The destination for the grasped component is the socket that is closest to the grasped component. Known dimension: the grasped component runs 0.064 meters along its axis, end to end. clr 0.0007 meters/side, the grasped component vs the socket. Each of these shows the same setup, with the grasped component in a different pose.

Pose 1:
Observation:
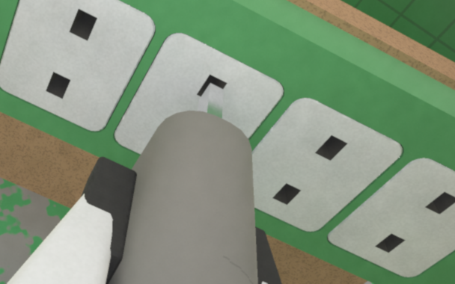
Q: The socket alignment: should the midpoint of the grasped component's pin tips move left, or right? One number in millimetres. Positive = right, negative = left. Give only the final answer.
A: 0
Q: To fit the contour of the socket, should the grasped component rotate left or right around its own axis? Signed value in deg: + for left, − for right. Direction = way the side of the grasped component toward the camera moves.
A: 0.0
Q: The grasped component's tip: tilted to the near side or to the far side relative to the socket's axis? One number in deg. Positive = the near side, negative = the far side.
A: 0.0
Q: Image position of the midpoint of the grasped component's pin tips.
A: (192, 121)
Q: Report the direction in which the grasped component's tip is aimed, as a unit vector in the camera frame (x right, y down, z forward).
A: [0.13, -0.48, 0.87]

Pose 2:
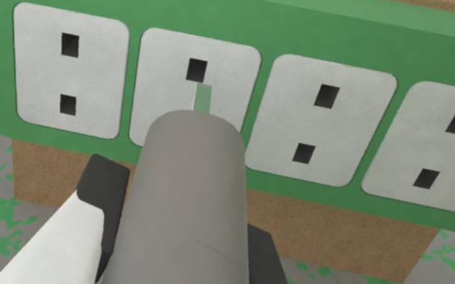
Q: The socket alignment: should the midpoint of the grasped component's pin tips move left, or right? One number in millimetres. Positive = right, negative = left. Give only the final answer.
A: -2
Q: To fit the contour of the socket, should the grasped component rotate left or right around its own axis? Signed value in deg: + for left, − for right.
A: 0.9
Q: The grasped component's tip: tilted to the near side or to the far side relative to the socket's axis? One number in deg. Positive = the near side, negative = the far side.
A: 0.0
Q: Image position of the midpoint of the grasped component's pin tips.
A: (194, 124)
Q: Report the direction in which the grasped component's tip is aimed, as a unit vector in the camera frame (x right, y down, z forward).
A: [0.13, -0.46, 0.88]

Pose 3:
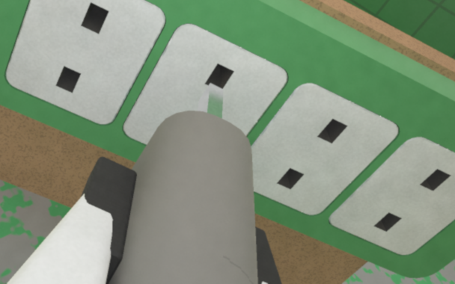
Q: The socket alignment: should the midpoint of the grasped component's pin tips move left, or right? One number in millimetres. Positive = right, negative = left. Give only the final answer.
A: 2
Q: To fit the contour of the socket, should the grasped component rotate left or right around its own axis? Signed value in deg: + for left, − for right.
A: 0.0
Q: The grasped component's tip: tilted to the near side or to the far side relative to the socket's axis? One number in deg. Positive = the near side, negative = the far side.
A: 1.3
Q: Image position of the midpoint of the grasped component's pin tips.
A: (192, 121)
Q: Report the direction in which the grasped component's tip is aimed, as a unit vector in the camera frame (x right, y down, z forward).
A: [0.13, -0.48, 0.87]

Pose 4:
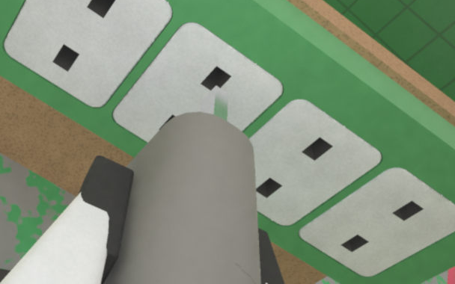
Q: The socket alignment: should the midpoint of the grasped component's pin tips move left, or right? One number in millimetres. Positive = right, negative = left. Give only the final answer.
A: 0
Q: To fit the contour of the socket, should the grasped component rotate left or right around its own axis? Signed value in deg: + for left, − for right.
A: 0.0
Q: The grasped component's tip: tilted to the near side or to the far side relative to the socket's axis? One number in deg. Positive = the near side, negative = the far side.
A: 0.0
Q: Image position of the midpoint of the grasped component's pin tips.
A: (191, 121)
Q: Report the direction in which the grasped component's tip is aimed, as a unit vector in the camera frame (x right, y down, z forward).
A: [0.13, -0.48, 0.87]
